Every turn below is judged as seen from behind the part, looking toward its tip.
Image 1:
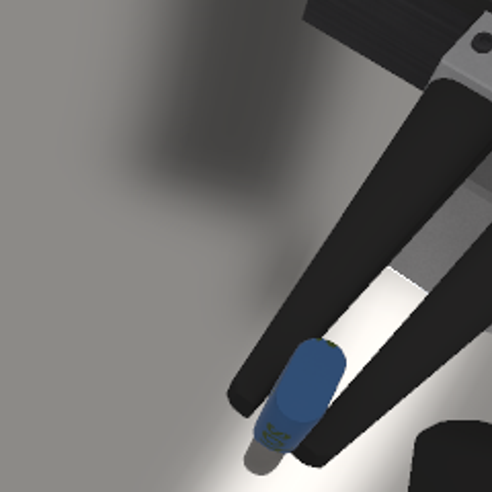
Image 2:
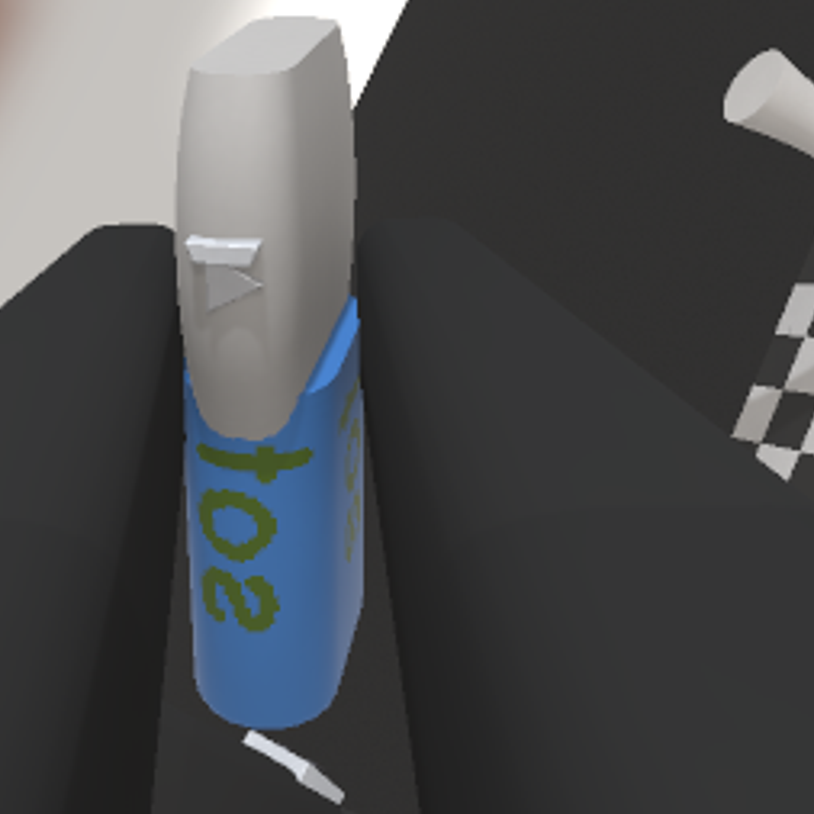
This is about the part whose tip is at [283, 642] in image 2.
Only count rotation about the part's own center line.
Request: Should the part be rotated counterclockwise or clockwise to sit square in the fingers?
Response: counterclockwise

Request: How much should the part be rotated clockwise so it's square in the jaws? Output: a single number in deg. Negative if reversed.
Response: -14
